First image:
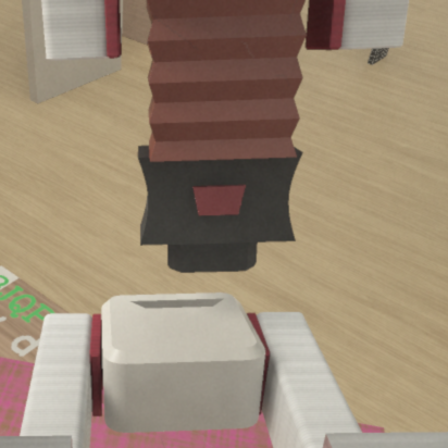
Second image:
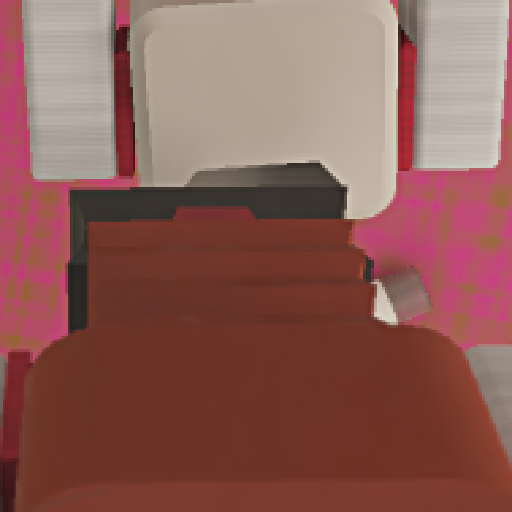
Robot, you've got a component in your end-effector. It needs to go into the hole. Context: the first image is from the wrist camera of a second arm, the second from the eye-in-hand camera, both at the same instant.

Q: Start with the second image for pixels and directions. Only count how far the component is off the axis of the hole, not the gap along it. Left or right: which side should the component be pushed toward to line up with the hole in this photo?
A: right
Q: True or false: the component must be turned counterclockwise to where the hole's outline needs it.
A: True
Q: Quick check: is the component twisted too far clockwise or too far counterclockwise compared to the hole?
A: clockwise
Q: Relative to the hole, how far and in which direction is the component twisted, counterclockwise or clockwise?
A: It's twisted 4° clockwise.
